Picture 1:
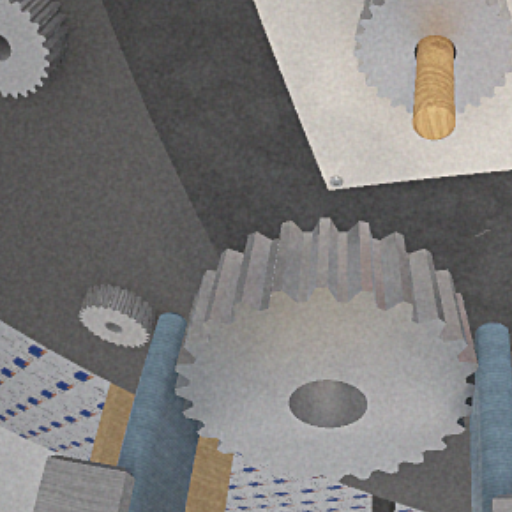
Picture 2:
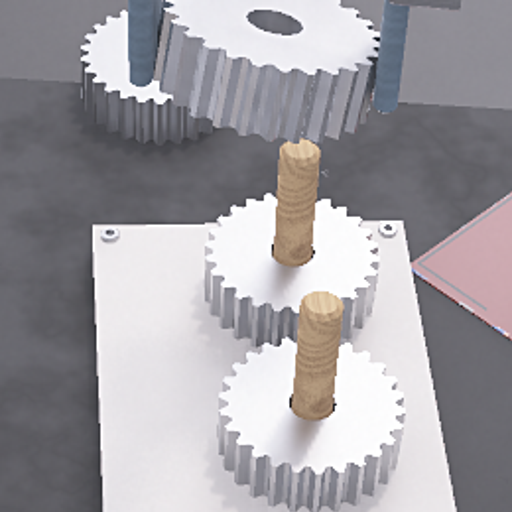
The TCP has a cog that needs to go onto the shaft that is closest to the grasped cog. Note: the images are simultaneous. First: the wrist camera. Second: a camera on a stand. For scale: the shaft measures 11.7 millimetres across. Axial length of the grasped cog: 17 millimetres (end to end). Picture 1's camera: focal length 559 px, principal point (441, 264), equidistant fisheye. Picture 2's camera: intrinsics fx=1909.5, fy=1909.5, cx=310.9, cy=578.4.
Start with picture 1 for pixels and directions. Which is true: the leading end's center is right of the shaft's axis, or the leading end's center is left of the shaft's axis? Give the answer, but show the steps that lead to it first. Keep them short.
Leading end at (328, 333), shaft at (433, 126)
Gap along the axis ≈ 65.4 mm
Pushed straight on, it lands at (361, 120)
Its miss has a component of 73.3 px left
Scale that way ≈ 3.74 px/mm
Offset = 73.3 / 3.74 = 19.6 mm
Answer: Left
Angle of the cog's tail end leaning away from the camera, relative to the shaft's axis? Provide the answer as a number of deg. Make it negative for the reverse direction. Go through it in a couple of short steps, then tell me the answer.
Leading end at (328, 333)
10 mm back along its center line: (328, 373)
If it were straight, that would be at (322, 380)
The difference has a component of 6.1 px toward the camera
At about 2.42 px/mm, that's 6.1 / 2.42 = 2.5 mm
Its tail end leans asin(2.5 / 10) = 14° that way, so its leading end points away from the camera
Answer: -14
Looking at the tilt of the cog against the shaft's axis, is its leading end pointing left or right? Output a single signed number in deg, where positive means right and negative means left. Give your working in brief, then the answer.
Leading end at (328, 333)
10 mm back along its center line: (328, 373)
If it were straight, that would be at (322, 380)
The difference has a component of 5.8 px right
At about 5.49 px/mm, that's 5.8 / 5.49 = 1.1 mm
Its tail end leans asin(1.1 / 10) = 6° that way, so its leading end points left
Answer: -6
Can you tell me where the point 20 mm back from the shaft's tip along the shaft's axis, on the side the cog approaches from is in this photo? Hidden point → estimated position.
(433, 177)
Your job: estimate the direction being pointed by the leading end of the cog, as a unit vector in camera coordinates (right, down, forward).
[-0.14, -0.62, 0.77]
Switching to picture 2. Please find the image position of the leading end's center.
(260, 89)
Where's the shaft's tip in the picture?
(322, 302)
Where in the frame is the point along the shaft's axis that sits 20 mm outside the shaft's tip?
(327, 245)
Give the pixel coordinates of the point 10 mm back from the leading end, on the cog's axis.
(268, 51)
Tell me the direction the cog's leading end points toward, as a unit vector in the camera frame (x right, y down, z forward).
[-0.21, 0.76, 0.61]
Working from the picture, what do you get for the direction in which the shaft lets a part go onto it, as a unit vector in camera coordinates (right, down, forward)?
[-0.06, 0.61, 0.79]
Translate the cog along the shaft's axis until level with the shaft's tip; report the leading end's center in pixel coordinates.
(249, 289)
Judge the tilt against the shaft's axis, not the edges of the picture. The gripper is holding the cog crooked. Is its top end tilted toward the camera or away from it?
away
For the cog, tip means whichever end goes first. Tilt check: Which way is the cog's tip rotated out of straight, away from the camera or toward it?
The tip is rotated 14° toward the camera.
